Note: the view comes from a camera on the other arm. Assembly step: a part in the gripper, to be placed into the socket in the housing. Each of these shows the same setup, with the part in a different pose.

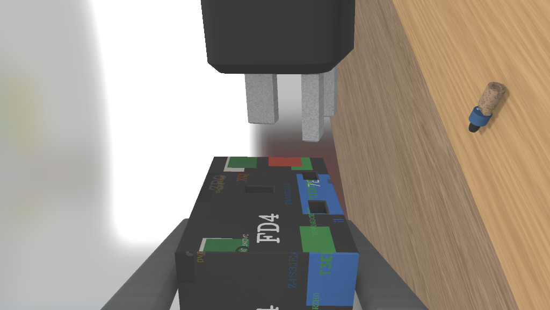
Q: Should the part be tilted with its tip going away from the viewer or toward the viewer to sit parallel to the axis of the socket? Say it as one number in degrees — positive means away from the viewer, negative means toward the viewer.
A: -1

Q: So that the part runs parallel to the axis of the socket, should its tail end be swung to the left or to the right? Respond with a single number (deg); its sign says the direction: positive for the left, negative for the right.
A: -4

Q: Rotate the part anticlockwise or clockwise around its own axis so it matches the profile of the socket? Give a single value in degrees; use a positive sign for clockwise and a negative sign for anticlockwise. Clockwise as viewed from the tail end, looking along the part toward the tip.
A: -19

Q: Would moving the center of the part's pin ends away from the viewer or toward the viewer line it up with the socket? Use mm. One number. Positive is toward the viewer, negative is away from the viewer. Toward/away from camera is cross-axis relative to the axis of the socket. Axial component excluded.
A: -3
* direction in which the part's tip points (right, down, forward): [0.05, 0.93, 0.37]
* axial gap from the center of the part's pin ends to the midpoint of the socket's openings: 22 mm

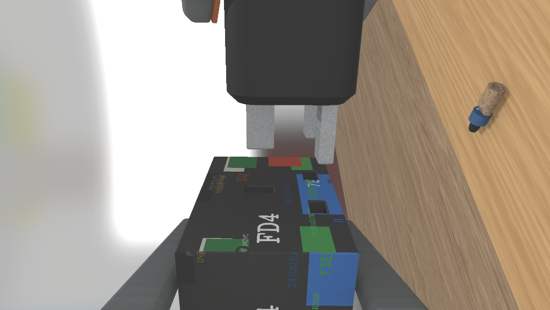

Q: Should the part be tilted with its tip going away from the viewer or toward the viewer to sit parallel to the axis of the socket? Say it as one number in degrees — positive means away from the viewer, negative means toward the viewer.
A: 0

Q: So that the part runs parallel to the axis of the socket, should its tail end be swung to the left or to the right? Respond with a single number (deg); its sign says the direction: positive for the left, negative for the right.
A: 0

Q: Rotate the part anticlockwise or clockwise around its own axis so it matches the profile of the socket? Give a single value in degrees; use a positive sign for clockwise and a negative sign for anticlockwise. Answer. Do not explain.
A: 3

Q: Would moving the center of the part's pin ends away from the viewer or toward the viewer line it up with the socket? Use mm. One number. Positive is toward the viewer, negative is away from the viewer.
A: 0
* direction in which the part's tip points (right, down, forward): [-0.02, 0.93, 0.35]
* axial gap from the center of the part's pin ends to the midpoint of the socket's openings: 14 mm
